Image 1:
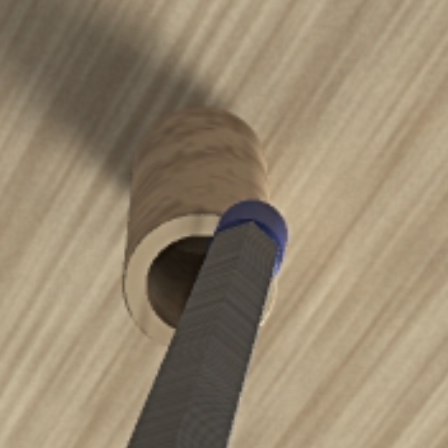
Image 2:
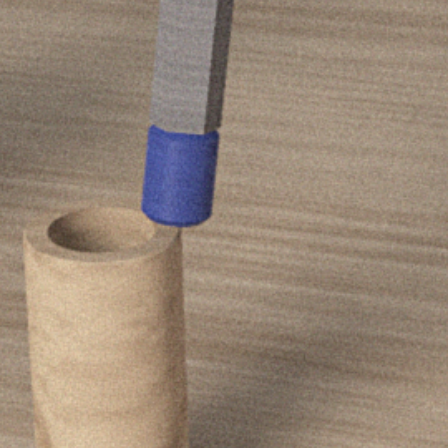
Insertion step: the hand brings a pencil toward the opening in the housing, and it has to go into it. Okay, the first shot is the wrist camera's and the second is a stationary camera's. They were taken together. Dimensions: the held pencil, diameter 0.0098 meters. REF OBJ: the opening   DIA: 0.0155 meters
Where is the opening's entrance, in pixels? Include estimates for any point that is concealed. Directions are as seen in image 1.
(199, 285)
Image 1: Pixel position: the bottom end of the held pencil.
(252, 233)
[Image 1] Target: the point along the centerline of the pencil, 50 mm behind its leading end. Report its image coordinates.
(216, 339)
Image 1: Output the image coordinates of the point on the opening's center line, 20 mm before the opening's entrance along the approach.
(199, 346)
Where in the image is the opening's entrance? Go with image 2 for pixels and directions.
(101, 229)
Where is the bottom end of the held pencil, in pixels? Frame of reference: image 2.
(175, 218)
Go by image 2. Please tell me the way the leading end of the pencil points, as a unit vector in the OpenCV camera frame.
[-0.06, 0.94, 0.34]
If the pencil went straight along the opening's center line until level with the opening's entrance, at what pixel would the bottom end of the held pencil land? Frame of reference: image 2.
(176, 243)
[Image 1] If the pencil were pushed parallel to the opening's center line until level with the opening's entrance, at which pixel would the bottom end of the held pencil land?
(251, 223)
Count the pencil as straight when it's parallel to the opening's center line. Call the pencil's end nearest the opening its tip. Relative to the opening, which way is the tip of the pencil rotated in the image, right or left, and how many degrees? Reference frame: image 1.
Right, 5.9 degrees
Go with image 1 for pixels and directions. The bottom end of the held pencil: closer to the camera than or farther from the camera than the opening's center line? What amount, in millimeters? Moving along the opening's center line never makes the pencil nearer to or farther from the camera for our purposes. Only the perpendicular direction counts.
Closer, 9.0 mm
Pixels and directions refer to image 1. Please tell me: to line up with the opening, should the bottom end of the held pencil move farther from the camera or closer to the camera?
Farther
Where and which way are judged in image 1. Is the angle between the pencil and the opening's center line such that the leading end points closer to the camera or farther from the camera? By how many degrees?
Farther, 8.8 degrees
